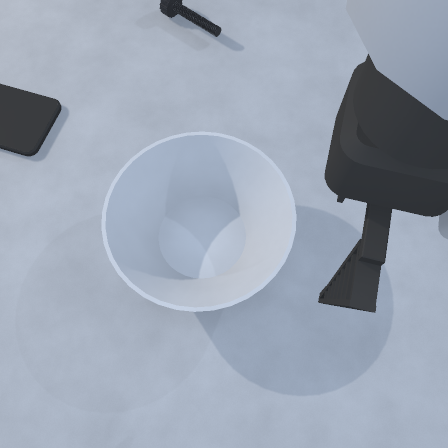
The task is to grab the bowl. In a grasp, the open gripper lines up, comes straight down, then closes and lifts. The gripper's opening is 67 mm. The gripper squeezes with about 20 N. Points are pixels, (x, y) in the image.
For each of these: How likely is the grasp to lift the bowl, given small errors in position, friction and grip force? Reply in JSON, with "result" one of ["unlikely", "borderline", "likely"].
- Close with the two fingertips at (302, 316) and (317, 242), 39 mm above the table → {"result": "unlikely"}
